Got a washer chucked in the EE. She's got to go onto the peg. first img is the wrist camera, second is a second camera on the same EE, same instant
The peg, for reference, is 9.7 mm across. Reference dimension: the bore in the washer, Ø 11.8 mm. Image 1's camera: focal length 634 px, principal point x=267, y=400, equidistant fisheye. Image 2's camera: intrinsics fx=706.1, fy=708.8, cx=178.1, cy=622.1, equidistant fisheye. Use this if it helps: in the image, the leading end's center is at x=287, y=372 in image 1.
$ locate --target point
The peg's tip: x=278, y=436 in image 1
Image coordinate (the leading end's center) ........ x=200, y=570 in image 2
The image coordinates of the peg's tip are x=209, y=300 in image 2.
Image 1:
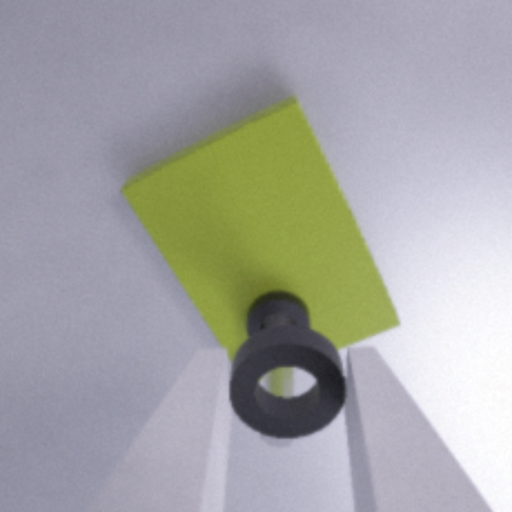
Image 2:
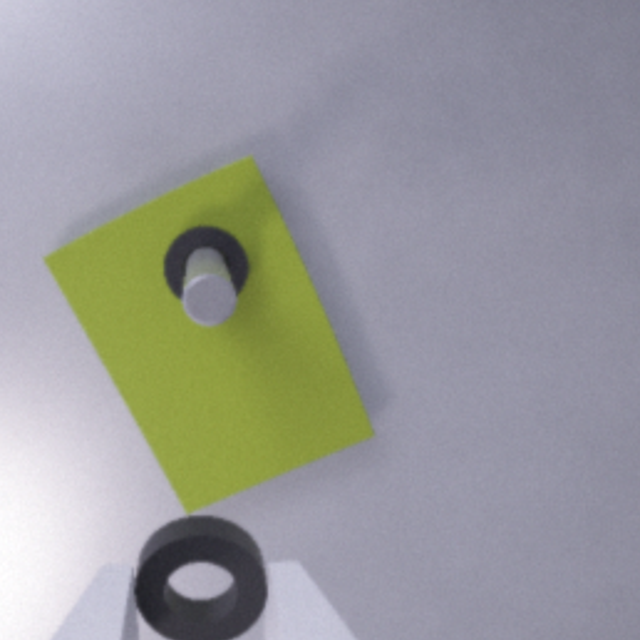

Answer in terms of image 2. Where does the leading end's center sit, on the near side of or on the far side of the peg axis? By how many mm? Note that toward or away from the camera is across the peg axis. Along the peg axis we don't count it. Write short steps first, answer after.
Image 2: leading end at x=200, y=570, peg at x=209, y=300
Image 1: leading end at x=287, y=372, peg at x=278, y=436
Let g be the gap along the axis, d the offset away from image 2's camera, and s the offset to the right in image 2
s ≈ -2.7 mm
In image 2 it looks 43.7 mm out along the axis: 0.16 g + 0.99 d + 0.07 s = 43.7
In image 1 it looks -12.1 mm out along the axis: 0.67 g - 0.75 d + 0.02 s = -12.1
Solving: g = 26.8 mm, d = 40.0 mm
Answer: Far side, 40.0 mm
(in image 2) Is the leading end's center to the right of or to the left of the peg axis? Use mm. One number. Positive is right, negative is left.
-2.7
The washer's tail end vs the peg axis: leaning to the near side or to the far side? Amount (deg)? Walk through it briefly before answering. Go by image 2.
Leading end at x=200, y=570
10 mm back along its center line: x=201, y=605
If it were straight, that would be at x=200, y=603
The difference has a component of 1.6 px to the far side
At about 5.37 px/mm, that's 1.6 / 5.37 = 0.3 mm
Its tail end leans asin(0.3 / 10) = 2° that way, so its leading end points to the near side
Answer: Far side, 2 deg
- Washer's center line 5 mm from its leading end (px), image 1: x=287, y=387
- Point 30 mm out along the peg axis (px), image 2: x=212, y=334
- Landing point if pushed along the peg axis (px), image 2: x=200, y=501
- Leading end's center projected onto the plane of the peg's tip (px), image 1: x=285, y=302
